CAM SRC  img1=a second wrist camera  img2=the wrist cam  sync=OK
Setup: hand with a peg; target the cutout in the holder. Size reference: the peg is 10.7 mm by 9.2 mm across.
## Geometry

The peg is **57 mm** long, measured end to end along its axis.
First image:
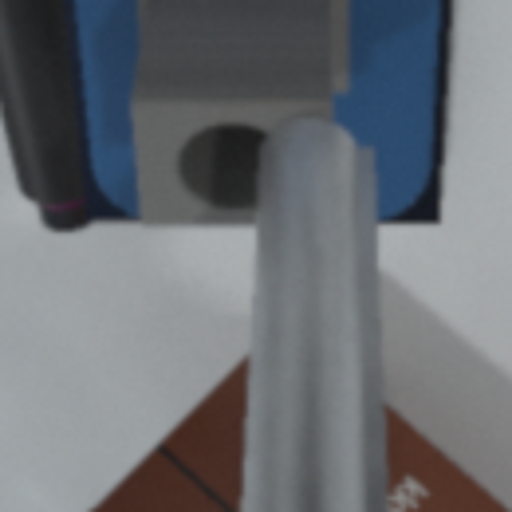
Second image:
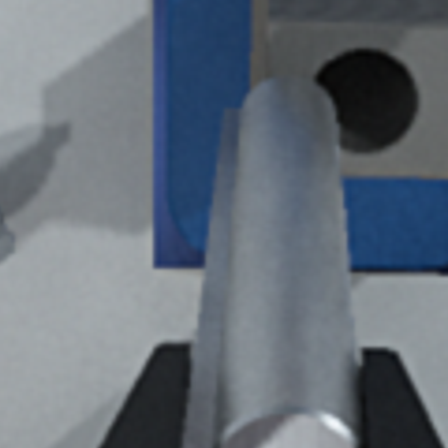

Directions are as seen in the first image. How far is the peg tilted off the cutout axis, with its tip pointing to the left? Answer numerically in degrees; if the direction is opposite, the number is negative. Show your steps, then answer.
Tip at [308, 154]
30 mm back along its center line: [306, 396]
If it were straight, that would be at [306, 396]
The difference has a component of 0.0 px to the left
At about 12.68 px/mm, that's 0.0 / 12.68 = 0.0 mm
Its rear end leans asin(0.0 / 30) = 0° that way
So: 0

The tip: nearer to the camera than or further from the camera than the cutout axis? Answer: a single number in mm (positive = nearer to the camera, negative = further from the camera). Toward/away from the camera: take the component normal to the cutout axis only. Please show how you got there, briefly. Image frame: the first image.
The first image: tip at [308, 154], cutout at [233, 168]
The second image: tip at [288, 119], cutout at [363, 102]
Let g be the gap along the axis, d the offset away from the first image's camera, and s the offset to the right in the first image
s ≈ 7.0 mm
In the first image it looks -1.8 mm out along the axis: 0.64 g + 0.77 d - 0.03 s = -1.8
In the second image it looks 0.7 mm out along the axis: 0.35 g - 0.92 d - 0.2 s = 0.7
Solving: g = 0.2 mm, d = -2.2 mm
So: 2.2

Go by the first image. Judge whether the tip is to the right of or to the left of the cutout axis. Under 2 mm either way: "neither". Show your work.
Tip at [308, 154], cutout at [233, 168]
Gap along the axis ≈ 0.1 mm
Pushed straight in, it lands at [308, 153]
Its miss has a component of 74.3 px to the right
Scale that way ≈ 10.63 px/mm
Offset = 74.3 / 10.63 = 7.0 mm
So: Right
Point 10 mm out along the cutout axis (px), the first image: [229, 240]
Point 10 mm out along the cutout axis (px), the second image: [368, 141]
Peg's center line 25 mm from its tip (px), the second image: [287, 233]
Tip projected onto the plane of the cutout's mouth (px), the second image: [288, 119]
